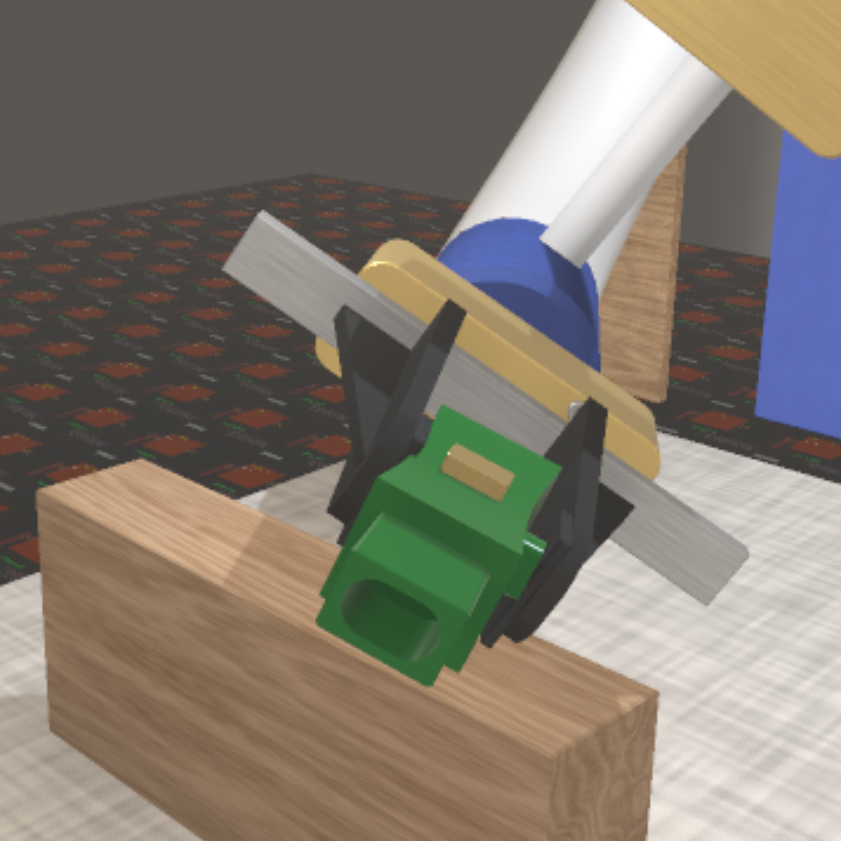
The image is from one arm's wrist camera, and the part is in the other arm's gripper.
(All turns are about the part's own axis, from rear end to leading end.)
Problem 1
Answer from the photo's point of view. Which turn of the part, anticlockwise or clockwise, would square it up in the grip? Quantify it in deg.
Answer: Clockwise, 9.3°

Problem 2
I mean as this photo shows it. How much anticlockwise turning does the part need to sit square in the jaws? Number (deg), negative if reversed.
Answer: -9.3

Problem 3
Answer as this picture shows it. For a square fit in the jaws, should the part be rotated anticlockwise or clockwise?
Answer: Clockwise
